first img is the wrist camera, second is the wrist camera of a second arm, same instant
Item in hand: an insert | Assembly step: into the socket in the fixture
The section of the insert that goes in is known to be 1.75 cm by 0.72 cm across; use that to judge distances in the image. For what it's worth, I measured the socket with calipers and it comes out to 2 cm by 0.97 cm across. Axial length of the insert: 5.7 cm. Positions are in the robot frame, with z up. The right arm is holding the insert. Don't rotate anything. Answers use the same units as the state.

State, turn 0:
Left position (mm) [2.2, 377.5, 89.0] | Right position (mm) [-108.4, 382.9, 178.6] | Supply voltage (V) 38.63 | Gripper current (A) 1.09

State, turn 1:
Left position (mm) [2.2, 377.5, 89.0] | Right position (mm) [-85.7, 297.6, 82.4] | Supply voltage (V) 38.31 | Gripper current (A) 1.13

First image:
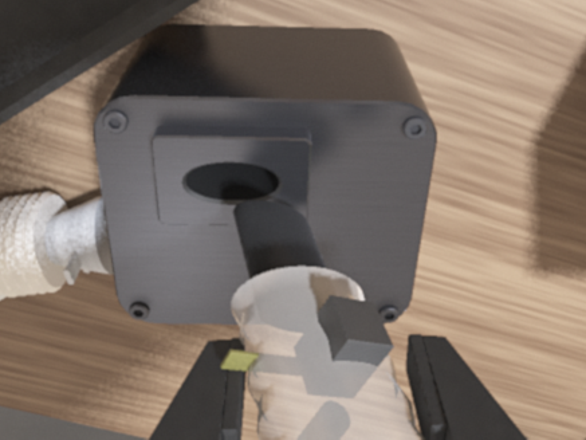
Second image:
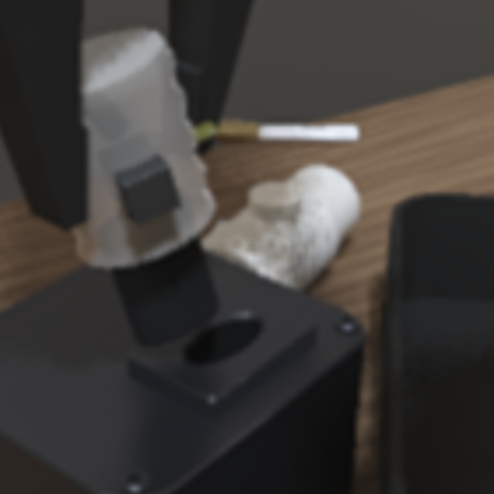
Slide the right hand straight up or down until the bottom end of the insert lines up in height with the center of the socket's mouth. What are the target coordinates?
[-85.7, 297.6, 77.0]
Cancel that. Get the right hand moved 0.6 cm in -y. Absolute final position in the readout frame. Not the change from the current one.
[-85.7, 291.6, 82.4]
